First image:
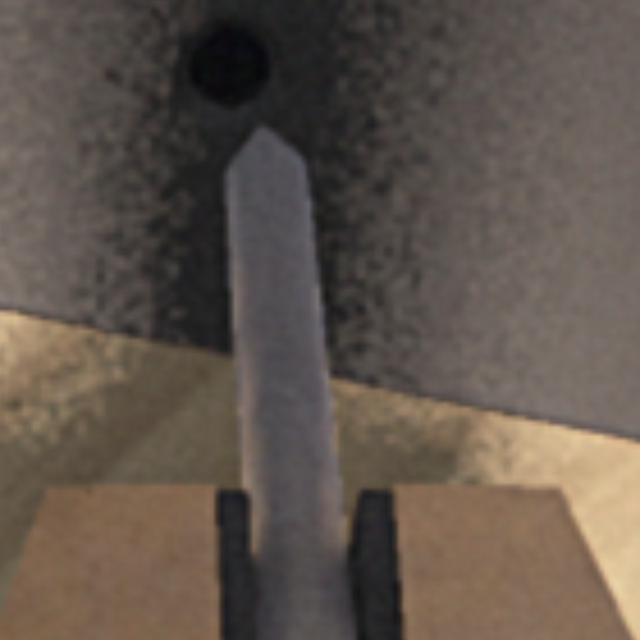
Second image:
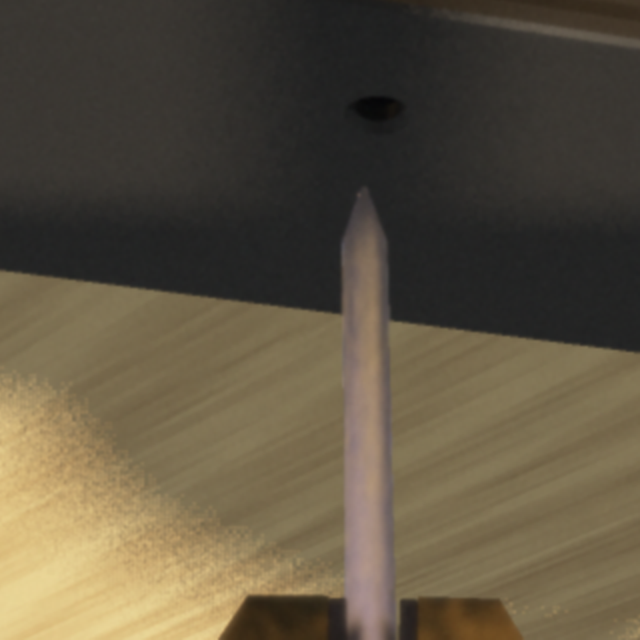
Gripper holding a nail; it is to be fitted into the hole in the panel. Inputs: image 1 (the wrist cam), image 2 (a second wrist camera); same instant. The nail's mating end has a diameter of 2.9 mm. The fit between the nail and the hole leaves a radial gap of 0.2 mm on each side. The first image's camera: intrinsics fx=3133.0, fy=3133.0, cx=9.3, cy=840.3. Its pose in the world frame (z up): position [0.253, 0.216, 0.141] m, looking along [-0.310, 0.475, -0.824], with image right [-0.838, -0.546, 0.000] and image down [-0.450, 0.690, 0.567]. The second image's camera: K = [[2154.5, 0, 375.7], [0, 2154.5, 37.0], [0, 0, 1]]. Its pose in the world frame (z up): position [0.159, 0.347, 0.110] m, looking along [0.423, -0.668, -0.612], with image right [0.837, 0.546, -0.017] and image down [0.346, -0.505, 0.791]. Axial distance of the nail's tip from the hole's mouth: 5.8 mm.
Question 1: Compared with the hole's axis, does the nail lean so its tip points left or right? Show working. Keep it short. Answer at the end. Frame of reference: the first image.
Tip at (262, 132)
30 mm back along its center line: (296, 546)
If it were straight, that would be at (332, 532)
The difference has a component of 38.2 px left
At about 35.13 px/mm, that's 38.2 / 35.13 = 1.1 mm
Its back end leans asin(1.1 / 30) = 2° that way, so its tip points right
Answer: Right
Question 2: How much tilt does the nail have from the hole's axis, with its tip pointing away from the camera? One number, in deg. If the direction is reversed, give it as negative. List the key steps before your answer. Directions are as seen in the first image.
If it were straight, the nail would be seen about 22° from end-on
It's seen about 23° from end-on
Its back end leans 23 - 22 = 1° away from the camera, so its tip points towards the camera
Answer: -1
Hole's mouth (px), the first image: (231, 74)
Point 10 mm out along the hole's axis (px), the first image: (247, 177)
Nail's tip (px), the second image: (363, 188)
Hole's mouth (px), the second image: (377, 115)
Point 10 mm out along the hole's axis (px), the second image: (375, 242)
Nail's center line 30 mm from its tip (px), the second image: (370, 626)
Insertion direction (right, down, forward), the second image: [0.02, -0.79, 0.61]
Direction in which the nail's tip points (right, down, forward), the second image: [-0.02, -0.78, 0.62]
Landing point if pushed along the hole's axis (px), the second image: (365, 115)
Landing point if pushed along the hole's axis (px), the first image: (252, 73)
